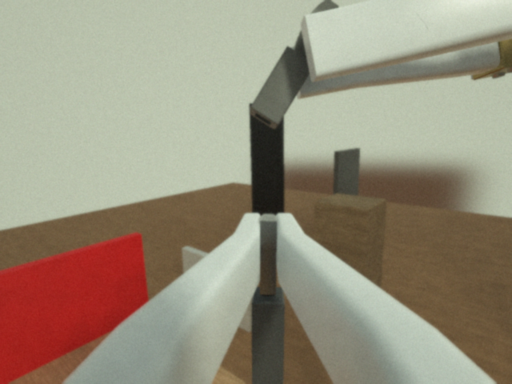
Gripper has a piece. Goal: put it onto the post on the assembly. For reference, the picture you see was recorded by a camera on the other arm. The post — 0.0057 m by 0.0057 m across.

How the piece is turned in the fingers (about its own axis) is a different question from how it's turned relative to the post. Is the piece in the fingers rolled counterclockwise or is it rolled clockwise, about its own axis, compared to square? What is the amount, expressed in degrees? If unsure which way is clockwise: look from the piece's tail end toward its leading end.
0.0 degrees
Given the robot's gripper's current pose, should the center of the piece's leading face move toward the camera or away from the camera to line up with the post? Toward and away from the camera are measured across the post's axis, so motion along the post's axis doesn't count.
Toward
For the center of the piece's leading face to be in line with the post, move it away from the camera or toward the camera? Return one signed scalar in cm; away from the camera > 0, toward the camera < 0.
-0.5
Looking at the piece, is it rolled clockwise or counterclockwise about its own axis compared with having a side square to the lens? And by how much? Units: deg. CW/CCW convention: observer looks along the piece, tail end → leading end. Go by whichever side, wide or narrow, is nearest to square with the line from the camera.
1.0 degrees clockwise
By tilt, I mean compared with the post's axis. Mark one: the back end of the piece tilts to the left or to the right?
right
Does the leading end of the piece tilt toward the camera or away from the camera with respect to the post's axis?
Toward
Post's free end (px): (268, 215)
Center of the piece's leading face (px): (262, 119)
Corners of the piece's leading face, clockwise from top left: (249, 107), (278, 125), (274, 129), (248, 113)
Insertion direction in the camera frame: [0.00, 0.98, 0.21]
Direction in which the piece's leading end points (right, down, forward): [-0.52, 0.85, 0.03]
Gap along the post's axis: 3.3 cm
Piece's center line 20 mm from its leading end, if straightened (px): (263, 56)
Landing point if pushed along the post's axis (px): (262, 211)
